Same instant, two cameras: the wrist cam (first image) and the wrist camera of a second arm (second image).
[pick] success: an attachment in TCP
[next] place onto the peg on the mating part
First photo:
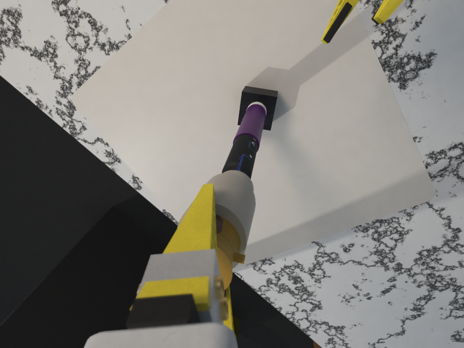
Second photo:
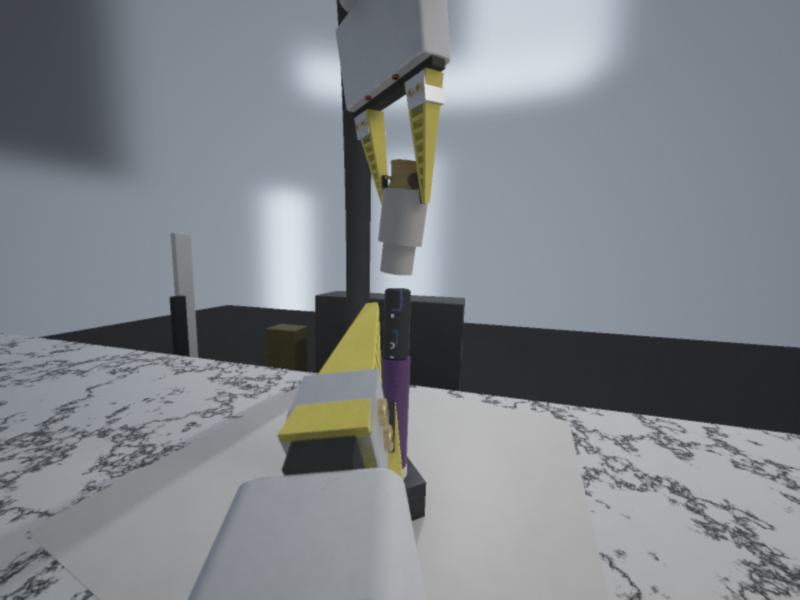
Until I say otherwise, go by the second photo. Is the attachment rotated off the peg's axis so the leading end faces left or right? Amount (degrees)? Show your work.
Leading end at (396, 272)
50 mm back along its center line: (403, 210)
If it were straight, that would be at (397, 210)
The difference has a component of 6.0 px right
At about 1.24 px/mm, that's 6.0 / 1.24 = 4.8 mm
Its back end leans asin(4.8 / 50) = 6° that way, so its leading end points left
So: left, 6°
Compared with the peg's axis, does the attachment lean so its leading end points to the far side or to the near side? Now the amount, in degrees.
far side, 7°
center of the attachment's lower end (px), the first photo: (234, 188)
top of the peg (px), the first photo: (235, 176)
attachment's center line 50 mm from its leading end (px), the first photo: (217, 225)
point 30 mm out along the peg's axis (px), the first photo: (228, 199)
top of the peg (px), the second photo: (397, 288)
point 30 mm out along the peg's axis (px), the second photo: (398, 252)
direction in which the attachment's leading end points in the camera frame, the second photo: [-0.13, 0.96, 0.25]
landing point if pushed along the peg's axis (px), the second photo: (395, 288)
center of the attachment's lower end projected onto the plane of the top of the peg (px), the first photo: (237, 178)
